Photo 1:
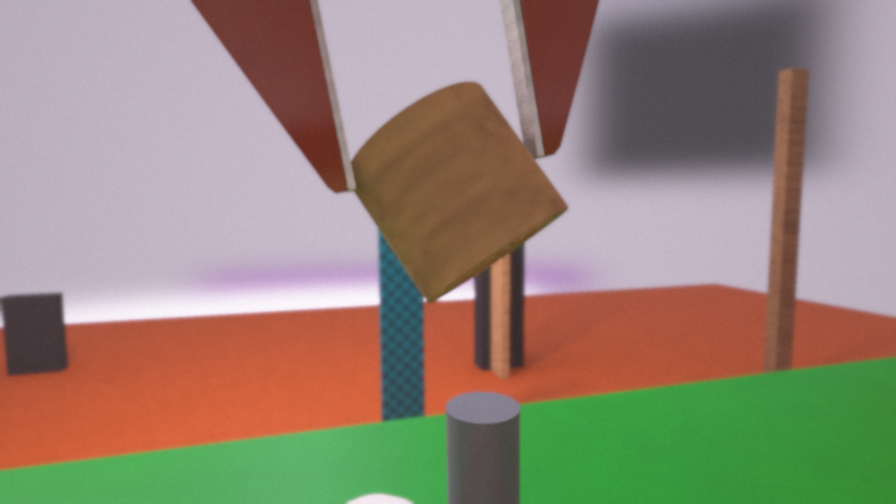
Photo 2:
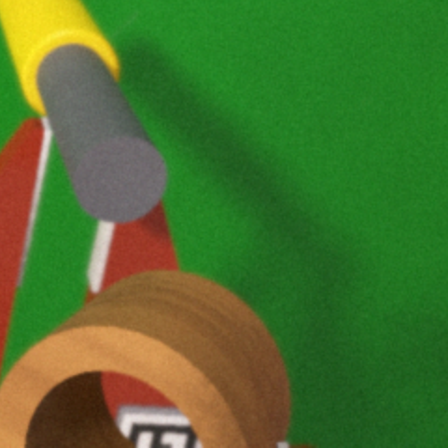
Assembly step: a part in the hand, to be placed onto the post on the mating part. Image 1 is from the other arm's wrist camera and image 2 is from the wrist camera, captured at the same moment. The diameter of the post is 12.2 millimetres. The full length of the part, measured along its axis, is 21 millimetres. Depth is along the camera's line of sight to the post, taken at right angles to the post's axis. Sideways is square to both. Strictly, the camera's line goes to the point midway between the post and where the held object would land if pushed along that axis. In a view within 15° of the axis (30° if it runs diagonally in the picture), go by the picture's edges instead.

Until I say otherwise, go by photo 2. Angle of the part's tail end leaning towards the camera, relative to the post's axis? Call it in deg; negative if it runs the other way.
30
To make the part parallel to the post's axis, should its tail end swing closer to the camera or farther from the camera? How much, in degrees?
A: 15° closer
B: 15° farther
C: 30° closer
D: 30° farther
D
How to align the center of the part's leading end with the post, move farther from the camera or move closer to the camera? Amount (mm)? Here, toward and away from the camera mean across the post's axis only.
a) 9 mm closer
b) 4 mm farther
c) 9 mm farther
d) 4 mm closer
a
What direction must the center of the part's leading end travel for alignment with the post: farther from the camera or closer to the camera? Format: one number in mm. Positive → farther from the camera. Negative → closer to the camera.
-9
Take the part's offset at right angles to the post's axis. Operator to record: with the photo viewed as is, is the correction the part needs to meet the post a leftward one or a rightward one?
Rightward
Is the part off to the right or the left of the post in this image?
The left
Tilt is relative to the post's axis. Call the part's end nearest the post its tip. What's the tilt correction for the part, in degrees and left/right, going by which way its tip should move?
21° left
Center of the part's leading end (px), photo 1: (498, 257)
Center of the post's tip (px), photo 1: (482, 406)
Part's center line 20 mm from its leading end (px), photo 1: (419, 142)
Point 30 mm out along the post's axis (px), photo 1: (480, 225)
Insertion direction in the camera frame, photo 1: [0.02, 0.99, 0.12]
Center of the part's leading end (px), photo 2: (175, 384)
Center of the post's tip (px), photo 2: (120, 180)
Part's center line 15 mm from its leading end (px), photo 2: (133, 443)
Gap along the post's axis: 26 mm
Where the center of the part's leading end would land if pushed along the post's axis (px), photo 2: (120, 250)
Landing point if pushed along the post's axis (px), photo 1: (499, 435)
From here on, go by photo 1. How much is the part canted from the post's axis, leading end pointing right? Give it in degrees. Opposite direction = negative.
34
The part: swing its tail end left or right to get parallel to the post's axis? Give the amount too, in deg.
Right, 34°
